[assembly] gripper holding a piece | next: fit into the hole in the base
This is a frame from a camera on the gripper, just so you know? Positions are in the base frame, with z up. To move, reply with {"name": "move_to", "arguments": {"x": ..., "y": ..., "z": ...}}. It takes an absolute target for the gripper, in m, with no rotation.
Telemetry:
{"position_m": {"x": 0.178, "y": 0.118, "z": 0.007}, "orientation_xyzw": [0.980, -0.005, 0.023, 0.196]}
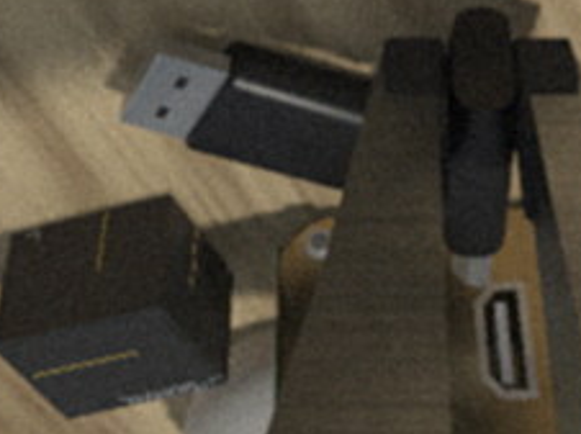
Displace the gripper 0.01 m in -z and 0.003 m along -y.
{"name": "move_to", "arguments": {"x": 0.178, "y": 0.115, "z": -0.003}}
